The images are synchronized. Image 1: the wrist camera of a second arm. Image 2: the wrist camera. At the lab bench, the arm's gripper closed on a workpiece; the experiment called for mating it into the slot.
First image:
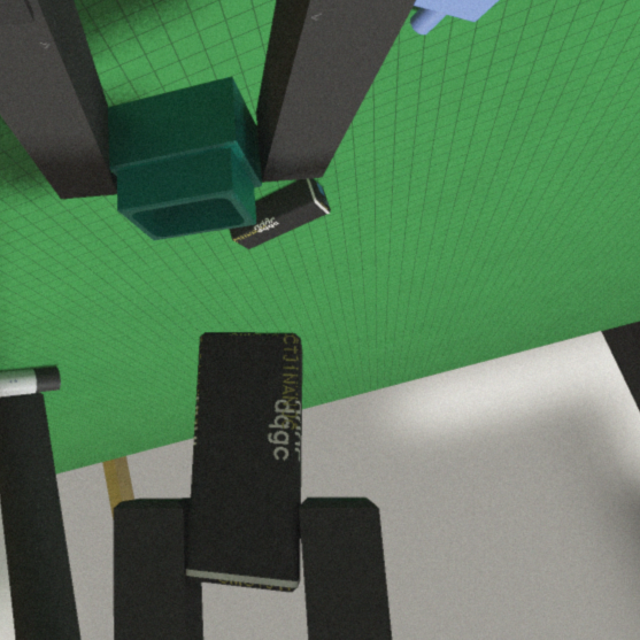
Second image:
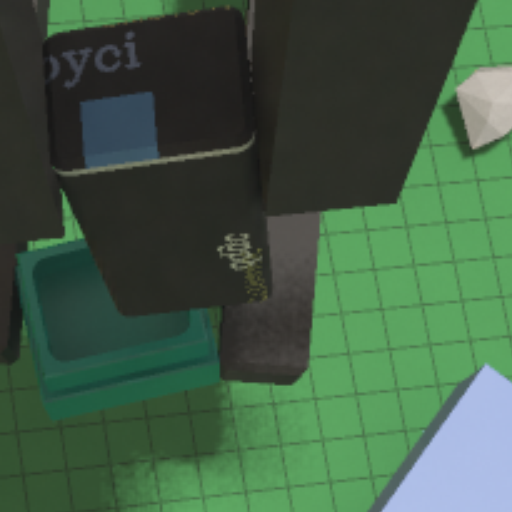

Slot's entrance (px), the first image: (188, 218)
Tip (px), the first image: (252, 340)
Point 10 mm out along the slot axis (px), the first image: (190, 263)
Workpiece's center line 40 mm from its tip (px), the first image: (245, 549)
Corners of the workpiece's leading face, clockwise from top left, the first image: (203, 331), (296, 332), (298, 348), (213, 347)
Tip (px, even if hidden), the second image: (190, 256)
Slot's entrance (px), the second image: (110, 296)
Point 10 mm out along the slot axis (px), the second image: (106, 276)
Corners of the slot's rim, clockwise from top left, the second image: (28, 261), (169, 227), (194, 332), (51, 365)
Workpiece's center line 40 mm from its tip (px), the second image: (152, 112)
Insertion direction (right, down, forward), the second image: [0.11, 0.12, 0.99]
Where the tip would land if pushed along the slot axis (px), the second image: (192, 311)
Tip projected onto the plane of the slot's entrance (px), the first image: (245, 218)
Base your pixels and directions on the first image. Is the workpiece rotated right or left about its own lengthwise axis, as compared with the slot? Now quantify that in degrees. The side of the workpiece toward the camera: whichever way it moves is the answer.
Right, 8 degrees
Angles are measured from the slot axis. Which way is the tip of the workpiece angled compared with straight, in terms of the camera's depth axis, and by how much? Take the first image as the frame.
Away from the camera, 3°
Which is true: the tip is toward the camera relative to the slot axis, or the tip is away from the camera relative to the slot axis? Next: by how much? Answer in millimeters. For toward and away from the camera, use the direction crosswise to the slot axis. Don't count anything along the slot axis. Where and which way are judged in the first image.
Away, 1.9 mm
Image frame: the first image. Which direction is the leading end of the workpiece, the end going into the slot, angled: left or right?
right
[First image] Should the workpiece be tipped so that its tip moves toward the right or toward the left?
Its tip should move toward the left.
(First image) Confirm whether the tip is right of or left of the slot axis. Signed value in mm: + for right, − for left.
11.9
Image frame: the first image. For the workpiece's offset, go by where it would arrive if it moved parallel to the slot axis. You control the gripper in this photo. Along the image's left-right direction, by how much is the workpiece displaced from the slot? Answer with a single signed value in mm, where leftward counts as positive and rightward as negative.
-11.9 mm
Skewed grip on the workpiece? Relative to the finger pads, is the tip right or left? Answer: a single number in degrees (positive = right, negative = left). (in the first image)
5
